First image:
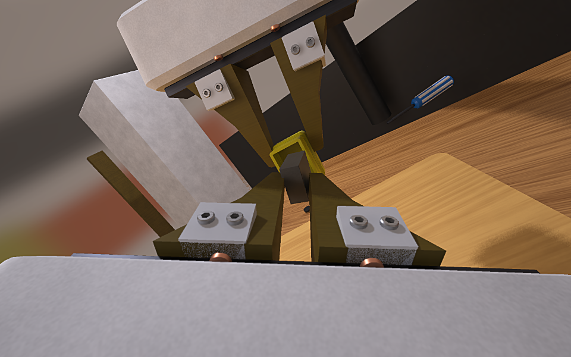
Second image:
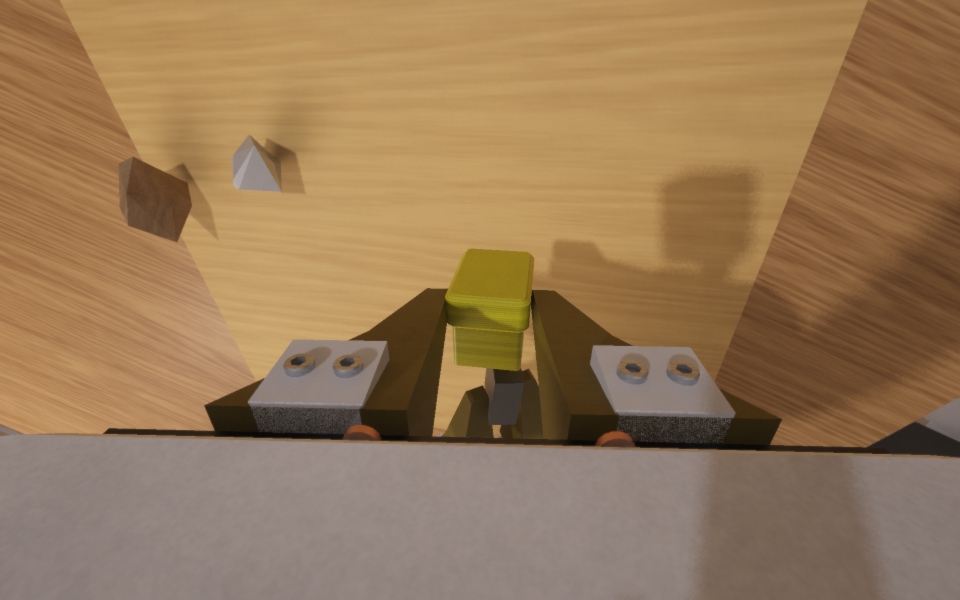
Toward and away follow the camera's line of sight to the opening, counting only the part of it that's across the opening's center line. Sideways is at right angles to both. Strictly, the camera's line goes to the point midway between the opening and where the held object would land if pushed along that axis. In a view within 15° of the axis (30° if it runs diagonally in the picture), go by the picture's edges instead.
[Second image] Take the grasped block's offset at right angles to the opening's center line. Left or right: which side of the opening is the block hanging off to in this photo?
right

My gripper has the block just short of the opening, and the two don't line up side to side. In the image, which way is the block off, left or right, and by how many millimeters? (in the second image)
Right, 4.6 mm

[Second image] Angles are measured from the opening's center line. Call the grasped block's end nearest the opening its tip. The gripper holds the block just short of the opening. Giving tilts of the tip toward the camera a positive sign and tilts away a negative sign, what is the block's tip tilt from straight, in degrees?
+5.2°

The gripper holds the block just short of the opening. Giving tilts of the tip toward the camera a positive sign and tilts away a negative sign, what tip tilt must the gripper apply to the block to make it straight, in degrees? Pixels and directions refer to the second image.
-5.2°

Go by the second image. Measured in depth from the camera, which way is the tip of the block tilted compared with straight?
Toward the camera

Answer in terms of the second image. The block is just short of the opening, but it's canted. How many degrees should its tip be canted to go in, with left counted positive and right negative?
+4.8°

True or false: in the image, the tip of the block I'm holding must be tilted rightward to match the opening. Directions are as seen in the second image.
False

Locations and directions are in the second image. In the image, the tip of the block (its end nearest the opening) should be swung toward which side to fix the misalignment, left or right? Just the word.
left
